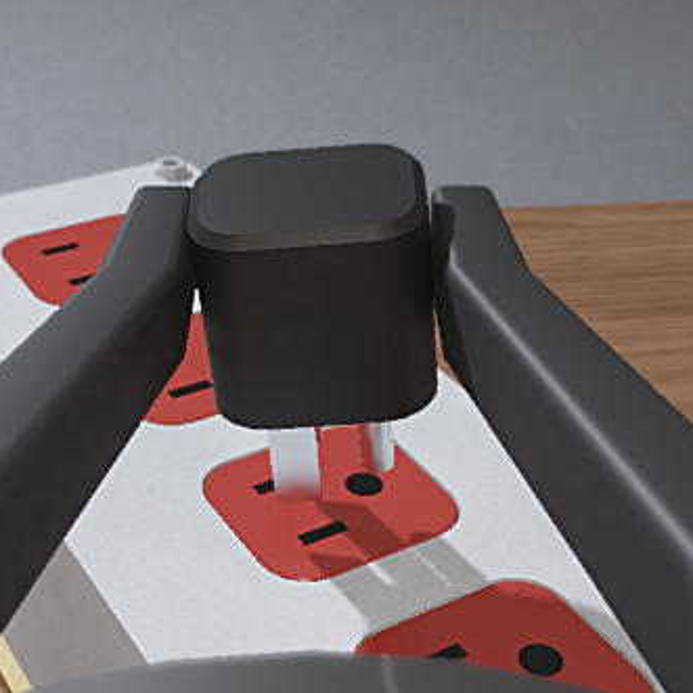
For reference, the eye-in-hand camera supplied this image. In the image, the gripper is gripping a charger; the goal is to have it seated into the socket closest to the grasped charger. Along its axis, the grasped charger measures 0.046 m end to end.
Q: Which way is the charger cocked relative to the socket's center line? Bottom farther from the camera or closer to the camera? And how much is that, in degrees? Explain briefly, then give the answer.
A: Bottom at (336, 467)
30 mm back along its center line: (317, 294)
If it were straight, that would be at (345, 283)
The difference has a component of 9.5 px closer to the camera
At about 3.82 px/mm, that's 9.5 / 3.82 = 2.5 mm
Its top leans asin(2.5 / 30) = 5° that way, so its bottom points farther from the camera
So: farther, 5 degrees
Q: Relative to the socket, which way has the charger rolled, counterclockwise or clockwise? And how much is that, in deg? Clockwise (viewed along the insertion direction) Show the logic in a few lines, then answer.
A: Across its bottom, its midline runs from (278, 471) to (394, 463)
Matched to the socket, that would run from (286, 491) to (384, 443)
So it's rolled about 31° clockwise
So: clockwise, 31 degrees
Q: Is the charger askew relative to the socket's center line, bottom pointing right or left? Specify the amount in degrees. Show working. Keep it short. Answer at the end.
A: Bottom at (336, 467)
30 mm back along its center line: (317, 294)
If it were straight, that would be at (345, 283)
The difference has a component of 27.0 px left
At about 7.62 px/mm, that's 27.0 / 7.62 = 3.5 mm
Its top leans asin(3.5 / 30) = 7° that way, so its bottom points right
So: right, 7 degrees
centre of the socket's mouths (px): (330, 496)
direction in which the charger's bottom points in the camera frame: [0.09, 0.84, 0.54]
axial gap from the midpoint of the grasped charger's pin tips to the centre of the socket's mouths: 6.0 mm
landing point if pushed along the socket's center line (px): (334, 501)
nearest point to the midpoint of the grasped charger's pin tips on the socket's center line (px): (331, 462)
